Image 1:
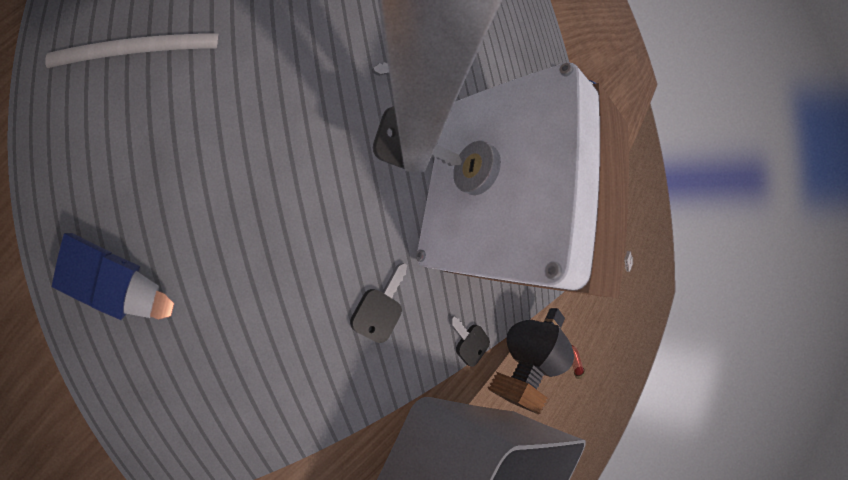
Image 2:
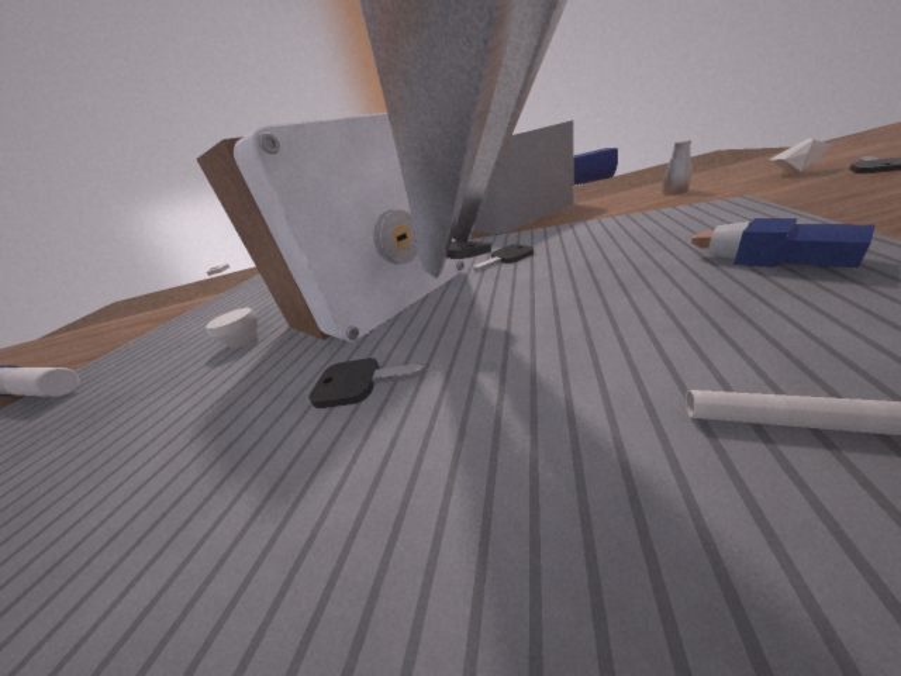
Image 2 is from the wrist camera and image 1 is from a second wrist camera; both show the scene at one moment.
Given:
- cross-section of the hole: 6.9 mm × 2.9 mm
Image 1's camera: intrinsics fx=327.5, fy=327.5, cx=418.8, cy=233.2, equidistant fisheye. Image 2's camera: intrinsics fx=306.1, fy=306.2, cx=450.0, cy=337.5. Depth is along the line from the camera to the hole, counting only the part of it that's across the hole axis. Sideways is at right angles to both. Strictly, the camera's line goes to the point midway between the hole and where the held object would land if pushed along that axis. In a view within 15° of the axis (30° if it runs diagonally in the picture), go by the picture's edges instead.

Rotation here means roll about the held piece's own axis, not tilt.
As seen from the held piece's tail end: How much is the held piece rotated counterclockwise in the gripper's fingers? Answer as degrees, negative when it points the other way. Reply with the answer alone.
-31
